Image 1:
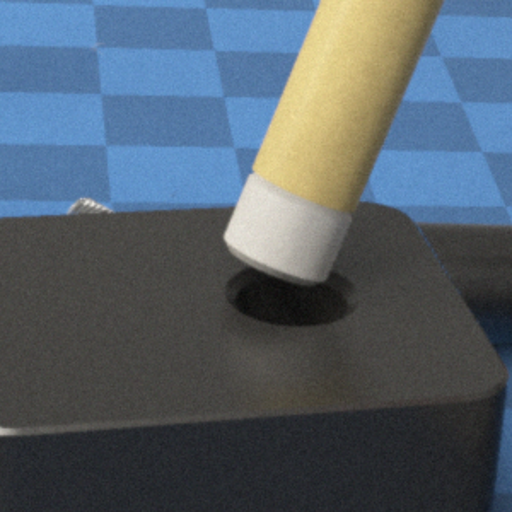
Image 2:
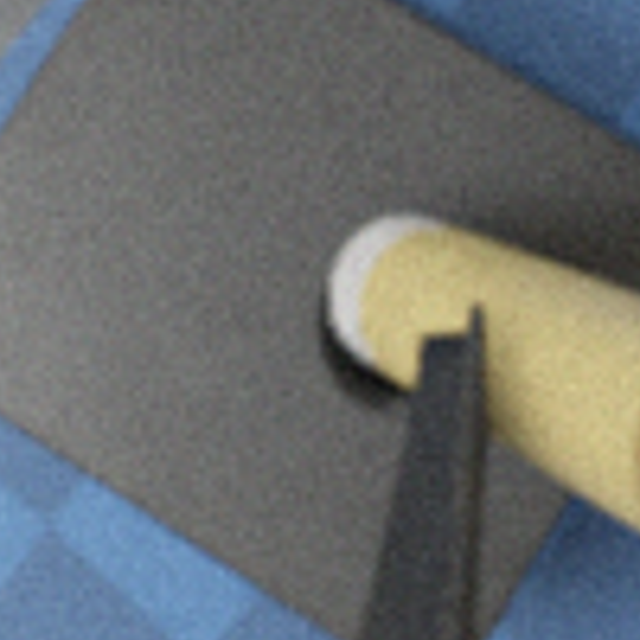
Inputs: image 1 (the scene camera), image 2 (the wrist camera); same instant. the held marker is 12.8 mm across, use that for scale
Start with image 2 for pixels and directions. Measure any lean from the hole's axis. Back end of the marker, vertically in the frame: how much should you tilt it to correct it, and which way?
3°, up

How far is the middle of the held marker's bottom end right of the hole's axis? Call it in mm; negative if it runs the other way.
0

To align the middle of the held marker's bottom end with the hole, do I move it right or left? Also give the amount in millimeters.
0 mm

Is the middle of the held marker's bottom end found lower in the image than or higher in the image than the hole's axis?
Higher

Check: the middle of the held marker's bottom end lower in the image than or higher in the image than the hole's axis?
Higher

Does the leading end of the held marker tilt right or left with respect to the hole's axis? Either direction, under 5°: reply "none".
Left

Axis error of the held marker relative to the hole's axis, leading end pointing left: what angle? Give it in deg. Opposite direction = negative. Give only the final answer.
+25
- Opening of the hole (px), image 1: (292, 293)
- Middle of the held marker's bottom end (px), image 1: (272, 265)
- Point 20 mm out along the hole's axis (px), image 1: (302, 135)
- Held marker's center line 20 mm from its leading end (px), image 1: (338, 106)
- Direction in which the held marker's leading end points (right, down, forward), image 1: [-0.40, 0.89, 0.23]
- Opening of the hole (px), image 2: (405, 325)
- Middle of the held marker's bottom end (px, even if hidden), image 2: (399, 289)
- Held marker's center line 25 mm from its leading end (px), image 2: (488, 332)
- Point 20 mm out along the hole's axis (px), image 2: (369, 352)
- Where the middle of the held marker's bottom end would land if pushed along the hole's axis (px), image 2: (403, 286)
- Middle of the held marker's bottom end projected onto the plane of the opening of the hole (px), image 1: (271, 283)

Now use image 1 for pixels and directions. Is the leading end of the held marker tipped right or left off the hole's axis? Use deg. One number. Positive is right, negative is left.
-19

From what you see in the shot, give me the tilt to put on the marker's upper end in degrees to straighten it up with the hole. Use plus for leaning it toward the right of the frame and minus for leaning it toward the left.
-19°
